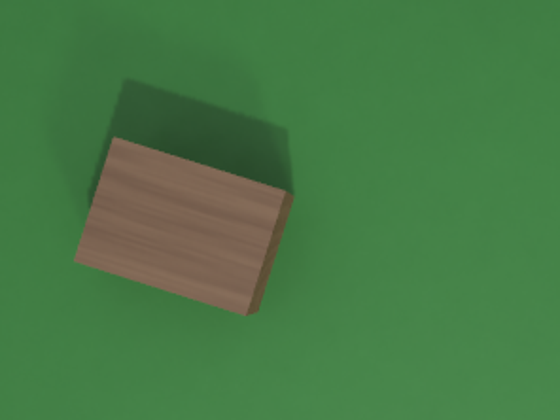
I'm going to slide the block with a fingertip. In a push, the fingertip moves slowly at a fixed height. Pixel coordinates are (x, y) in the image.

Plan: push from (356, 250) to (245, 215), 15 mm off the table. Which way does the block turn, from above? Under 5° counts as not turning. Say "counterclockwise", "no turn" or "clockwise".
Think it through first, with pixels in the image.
In the image, it goes mostly left.
The center of mass is at (188, 227).
The push's line passes above the center of mass.
Pushing left, above the center of mass, turns it counterclockwise.
Answer: counterclockwise
